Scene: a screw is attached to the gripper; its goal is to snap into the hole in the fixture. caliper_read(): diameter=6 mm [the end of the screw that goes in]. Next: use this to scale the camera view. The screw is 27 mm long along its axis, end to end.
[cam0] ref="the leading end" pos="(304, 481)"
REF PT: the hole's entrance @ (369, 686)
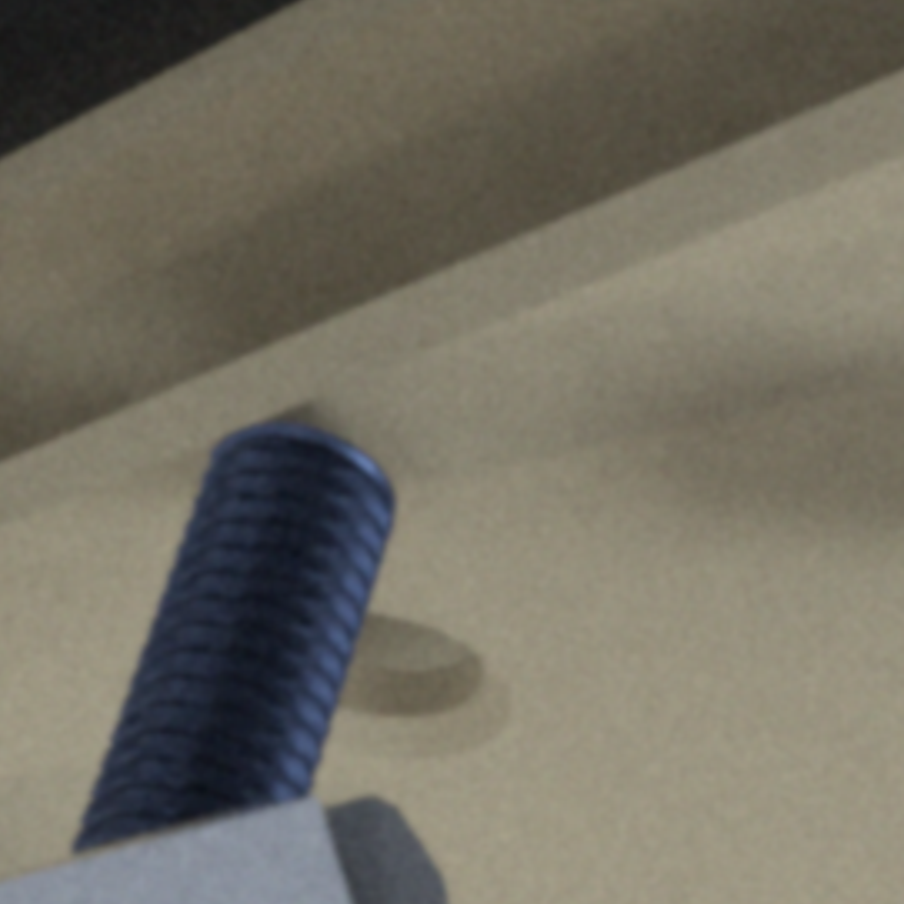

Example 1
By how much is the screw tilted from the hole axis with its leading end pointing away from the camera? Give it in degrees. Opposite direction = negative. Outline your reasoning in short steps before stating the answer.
If it were straight, the screw would be seen about 57° from end-on
It's seen about 53° from end-on
Its rear end leans 57 - 53 = 4° towards the camera, so its leading end points away from the camera
So: +4
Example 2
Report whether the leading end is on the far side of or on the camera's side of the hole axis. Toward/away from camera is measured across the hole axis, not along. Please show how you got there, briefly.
Leading end at (304, 481), hole at (369, 686)
Gap along the axis ≈ 1.4 mm
Pushed straight in, it lands at (311, 444)
Its miss has a component of 226.8 px towards the camera
Scale that way ≈ 16.5 px/mm
Offset = 226.8 / 16.5 = 13.7 mm
So: camera's side
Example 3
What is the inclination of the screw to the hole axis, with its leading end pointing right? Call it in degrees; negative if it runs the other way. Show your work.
Leading end at (304, 481)
10 mm back along its center line: (217, 744)
If it were straight, that would be at (252, 765)
The difference has a component of 38.3 px left
At about 35.14 px/mm, that's 38.3 / 35.14 = 1.1 mm
Its rear end leans asin(1.1 / 10) = 6° that way, so its leading end points right
So: +6
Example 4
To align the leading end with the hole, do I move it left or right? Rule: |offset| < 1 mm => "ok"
right
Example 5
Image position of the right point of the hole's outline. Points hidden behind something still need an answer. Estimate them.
(479, 707)
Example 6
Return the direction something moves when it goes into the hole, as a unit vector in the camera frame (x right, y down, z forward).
[0.24, -0.78, 0.57]
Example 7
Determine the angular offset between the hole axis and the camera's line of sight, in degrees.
60
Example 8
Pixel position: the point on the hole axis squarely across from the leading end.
(363, 721)
